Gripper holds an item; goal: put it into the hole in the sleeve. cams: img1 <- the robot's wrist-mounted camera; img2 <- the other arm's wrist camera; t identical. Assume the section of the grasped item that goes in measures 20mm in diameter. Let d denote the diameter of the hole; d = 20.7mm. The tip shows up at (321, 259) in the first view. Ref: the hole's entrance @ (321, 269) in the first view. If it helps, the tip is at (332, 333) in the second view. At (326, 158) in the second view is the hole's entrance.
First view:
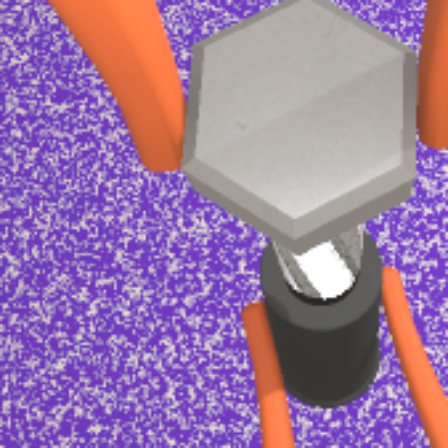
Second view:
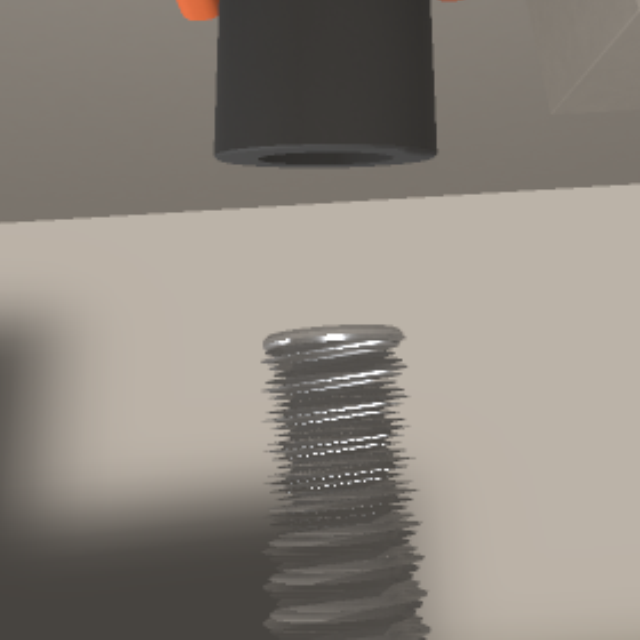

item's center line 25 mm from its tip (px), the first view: (318, 240)
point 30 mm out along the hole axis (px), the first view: (318, 225)
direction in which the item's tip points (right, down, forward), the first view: [0.03, 0.32, 0.95]
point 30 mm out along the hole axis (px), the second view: (327, 374)
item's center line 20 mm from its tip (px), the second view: (341, 505)
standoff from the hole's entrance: 24 mm
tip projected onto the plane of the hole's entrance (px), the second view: (331, 154)
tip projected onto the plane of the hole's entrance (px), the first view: (323, 292)
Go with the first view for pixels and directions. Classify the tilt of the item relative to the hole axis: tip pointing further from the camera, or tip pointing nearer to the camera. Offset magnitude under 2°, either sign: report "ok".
further
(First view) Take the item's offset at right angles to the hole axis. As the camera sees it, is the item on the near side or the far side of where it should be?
the near side
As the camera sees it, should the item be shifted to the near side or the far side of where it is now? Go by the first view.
the far side
